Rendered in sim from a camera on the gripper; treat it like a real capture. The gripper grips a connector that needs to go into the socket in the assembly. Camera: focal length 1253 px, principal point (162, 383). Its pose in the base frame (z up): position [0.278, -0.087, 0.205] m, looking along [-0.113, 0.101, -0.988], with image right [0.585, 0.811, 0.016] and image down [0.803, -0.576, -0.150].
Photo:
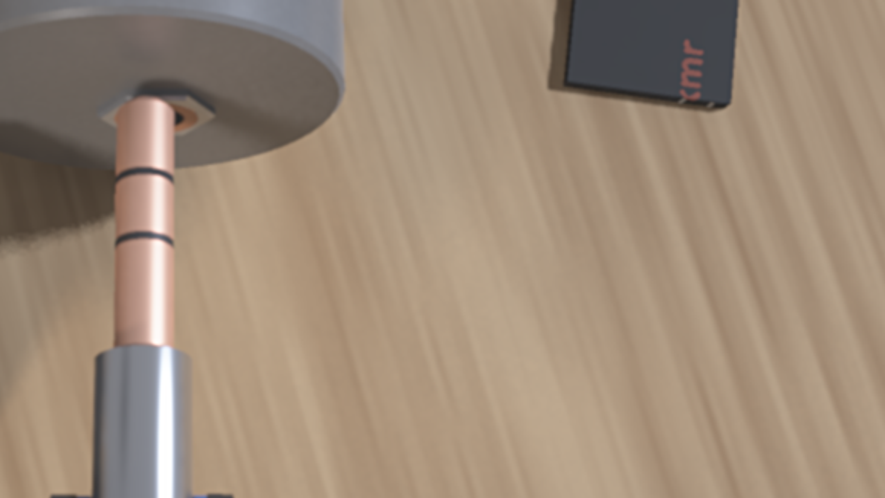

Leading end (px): (145, 106)
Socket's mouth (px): (156, 118)
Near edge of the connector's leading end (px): (145, 96)
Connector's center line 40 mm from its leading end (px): (142, 453)
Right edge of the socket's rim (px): (184, 118)
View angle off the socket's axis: 69 degrees
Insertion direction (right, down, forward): [0.00, -0.99, 0.15]
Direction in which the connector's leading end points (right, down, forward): [0.00, -0.96, 0.29]
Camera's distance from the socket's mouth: 15.2 cm
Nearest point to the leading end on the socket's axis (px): (156, 132)
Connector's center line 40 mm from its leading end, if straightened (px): (145, 461)
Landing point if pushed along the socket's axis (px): (145, 92)
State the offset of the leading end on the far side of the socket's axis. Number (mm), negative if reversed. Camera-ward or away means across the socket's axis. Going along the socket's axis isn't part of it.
-8.3
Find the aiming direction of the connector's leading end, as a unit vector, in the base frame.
[-0.80, 0.58, -0.14]
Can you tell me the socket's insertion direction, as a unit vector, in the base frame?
[-0.81, 0.58, 0.00]
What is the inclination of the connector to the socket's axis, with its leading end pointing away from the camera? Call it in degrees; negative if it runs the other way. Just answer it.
8
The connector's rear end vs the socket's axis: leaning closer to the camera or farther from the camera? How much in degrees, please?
Closer, 8 degrees
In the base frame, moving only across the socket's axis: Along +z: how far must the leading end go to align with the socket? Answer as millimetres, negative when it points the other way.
-8.3
